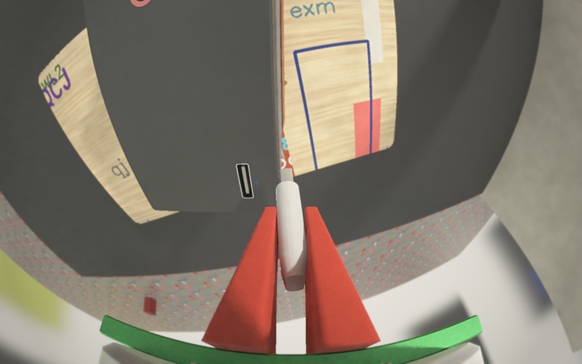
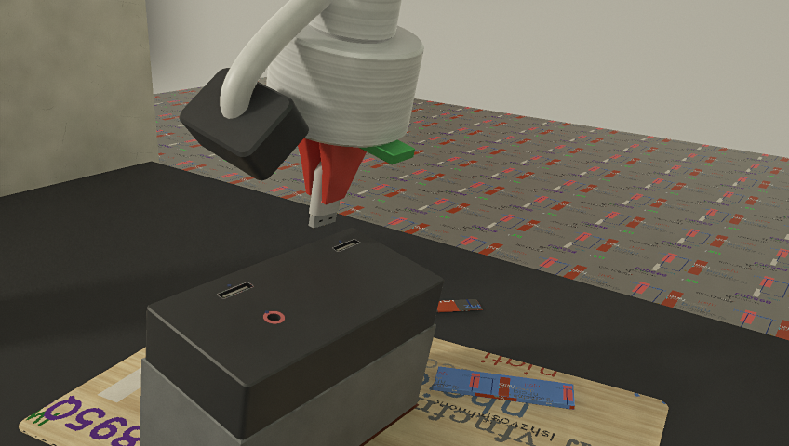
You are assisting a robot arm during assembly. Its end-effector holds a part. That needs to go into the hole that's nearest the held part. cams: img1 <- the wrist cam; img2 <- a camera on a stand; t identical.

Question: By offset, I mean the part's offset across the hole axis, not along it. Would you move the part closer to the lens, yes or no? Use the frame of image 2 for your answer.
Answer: Yes
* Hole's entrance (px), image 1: [245, 182]
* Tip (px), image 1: [285, 186]
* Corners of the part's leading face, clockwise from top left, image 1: [279, 168], [291, 167], [291, 201], [280, 201]
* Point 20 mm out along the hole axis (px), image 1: [238, 216]
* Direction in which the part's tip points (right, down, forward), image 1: [-0.08, -0.70, 0.71]
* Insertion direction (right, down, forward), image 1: [-0.03, -0.66, 0.75]
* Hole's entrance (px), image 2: [346, 245]
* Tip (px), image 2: [322, 223]
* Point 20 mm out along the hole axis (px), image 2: [351, 216]
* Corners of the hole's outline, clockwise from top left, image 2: [332, 248], [354, 239], [360, 242], [338, 251]
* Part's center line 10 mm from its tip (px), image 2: [324, 208]
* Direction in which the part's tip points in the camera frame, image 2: [-0.17, 0.91, 0.37]
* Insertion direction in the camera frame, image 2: [-0.18, 0.88, 0.45]
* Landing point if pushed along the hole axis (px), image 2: [320, 234]
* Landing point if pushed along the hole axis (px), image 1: [285, 174]
